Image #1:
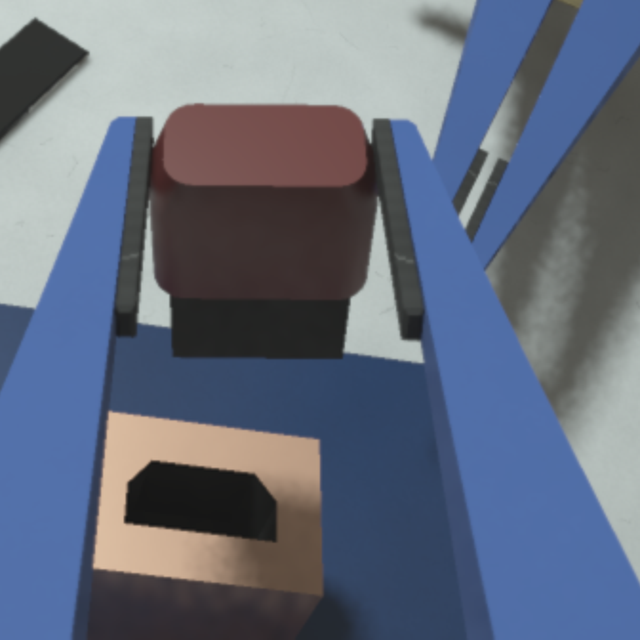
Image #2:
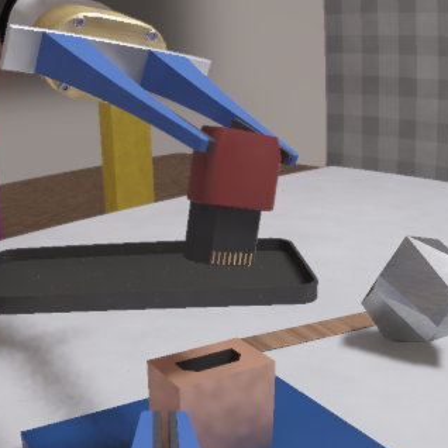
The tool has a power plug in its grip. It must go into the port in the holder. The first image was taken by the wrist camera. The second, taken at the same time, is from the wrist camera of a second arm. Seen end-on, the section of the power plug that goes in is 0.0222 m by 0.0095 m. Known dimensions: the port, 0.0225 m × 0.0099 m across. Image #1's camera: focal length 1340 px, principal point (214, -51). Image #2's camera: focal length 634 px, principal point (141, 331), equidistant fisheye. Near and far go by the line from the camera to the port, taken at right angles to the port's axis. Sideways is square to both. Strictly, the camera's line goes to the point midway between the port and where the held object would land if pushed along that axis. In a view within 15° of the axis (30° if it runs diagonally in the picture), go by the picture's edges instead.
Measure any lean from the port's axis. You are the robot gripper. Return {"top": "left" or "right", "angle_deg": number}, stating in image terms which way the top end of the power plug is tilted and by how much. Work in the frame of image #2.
{"top": "right", "angle_deg": 9}
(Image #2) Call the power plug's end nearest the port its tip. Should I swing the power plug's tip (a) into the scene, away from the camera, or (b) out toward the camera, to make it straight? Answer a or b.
a
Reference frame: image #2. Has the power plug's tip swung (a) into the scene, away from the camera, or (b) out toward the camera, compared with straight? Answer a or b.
b
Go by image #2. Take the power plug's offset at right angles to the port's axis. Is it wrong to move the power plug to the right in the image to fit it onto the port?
Yes
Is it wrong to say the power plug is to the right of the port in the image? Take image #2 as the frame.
No
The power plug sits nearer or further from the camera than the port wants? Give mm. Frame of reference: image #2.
Nearer, 6.4 mm.
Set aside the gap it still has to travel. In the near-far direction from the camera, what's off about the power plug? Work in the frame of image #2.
It's too near the camera.
